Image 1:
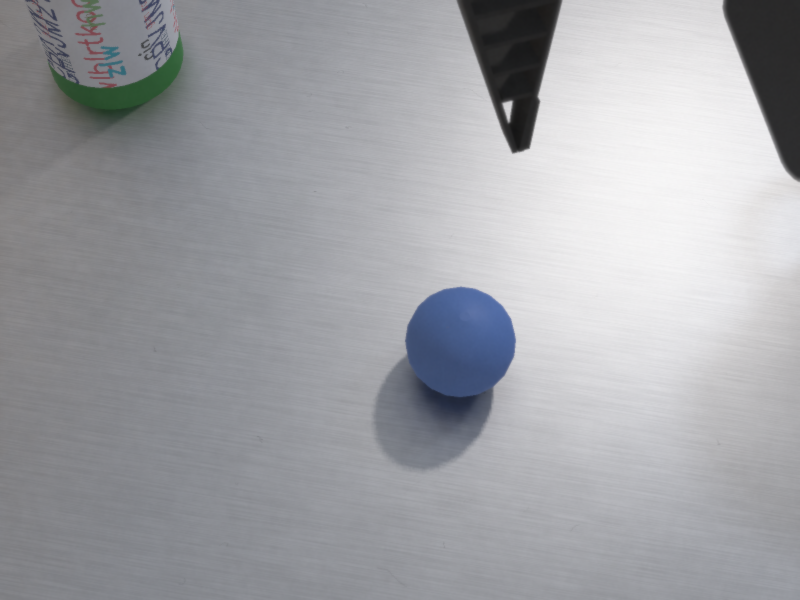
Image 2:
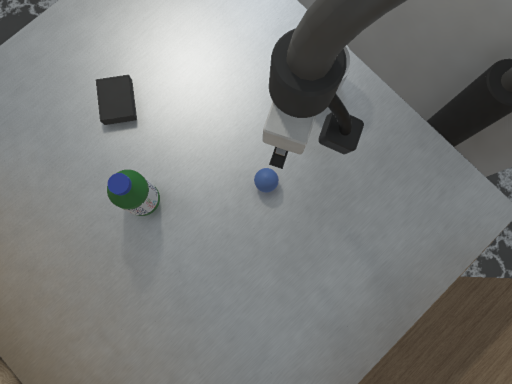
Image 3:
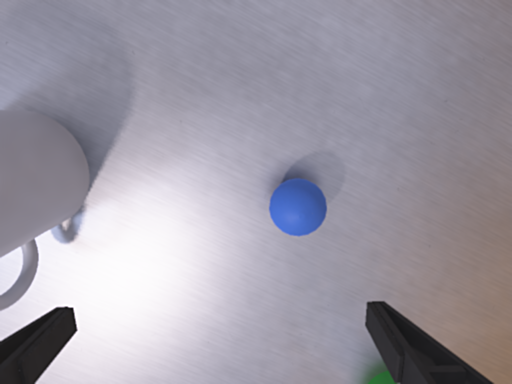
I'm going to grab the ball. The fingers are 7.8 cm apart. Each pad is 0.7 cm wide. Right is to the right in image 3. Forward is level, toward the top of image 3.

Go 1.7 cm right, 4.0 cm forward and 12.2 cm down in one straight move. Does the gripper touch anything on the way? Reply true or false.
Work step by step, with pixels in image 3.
Path of the gripper's tip: [221, 315] to [268, 133]
Height above the table: 16.5 cm to 4.3 cm
Nothing is in the way.
Answer: false
